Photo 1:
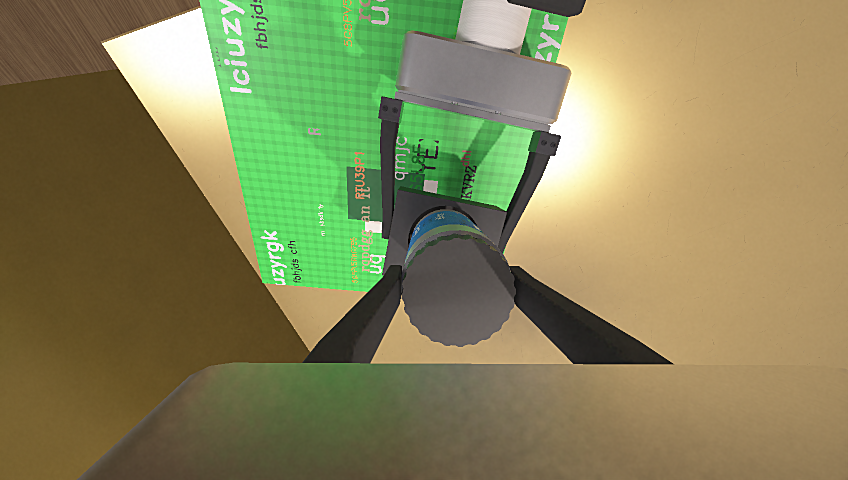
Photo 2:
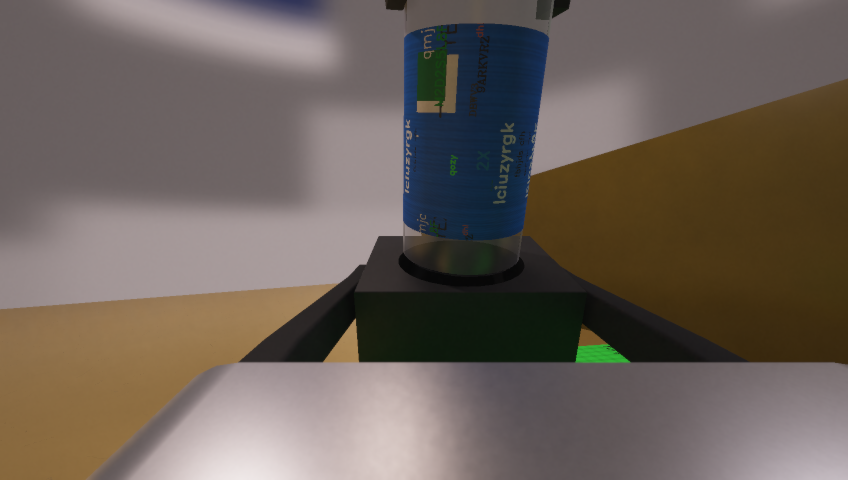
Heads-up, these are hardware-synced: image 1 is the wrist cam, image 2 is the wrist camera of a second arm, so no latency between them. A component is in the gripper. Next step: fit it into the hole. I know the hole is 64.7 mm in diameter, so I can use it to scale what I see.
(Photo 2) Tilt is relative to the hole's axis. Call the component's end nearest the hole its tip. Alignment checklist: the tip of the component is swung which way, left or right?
left

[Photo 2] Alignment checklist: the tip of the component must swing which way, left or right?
right

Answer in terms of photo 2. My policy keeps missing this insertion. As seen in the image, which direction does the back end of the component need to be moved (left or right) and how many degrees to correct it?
Left, 1.8 degrees

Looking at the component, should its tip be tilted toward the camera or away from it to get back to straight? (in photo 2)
toward
